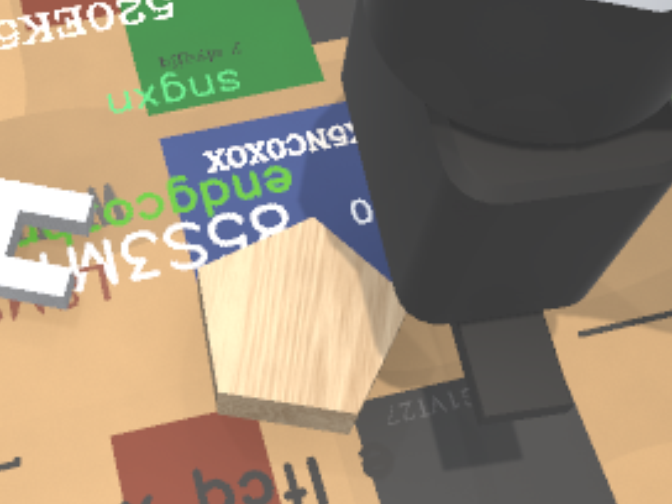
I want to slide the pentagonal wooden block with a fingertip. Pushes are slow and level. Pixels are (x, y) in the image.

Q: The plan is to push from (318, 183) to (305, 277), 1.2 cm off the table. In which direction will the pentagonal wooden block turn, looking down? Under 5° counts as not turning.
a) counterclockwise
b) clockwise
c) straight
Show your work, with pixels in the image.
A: In the image, it goes mostly down.
The center of mass is at (297, 328).
The push's line passes through the center of mass.
Pushing down, through the center of mass, slides it with almost no turn.
Answer: c
